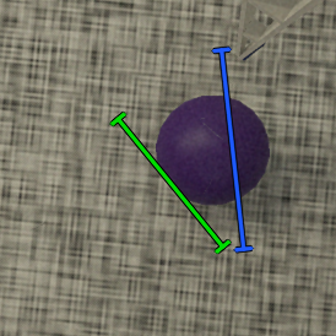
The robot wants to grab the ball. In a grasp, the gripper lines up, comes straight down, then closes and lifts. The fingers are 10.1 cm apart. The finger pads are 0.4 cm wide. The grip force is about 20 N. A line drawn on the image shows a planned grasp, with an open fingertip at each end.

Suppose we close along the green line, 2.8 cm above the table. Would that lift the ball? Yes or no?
No
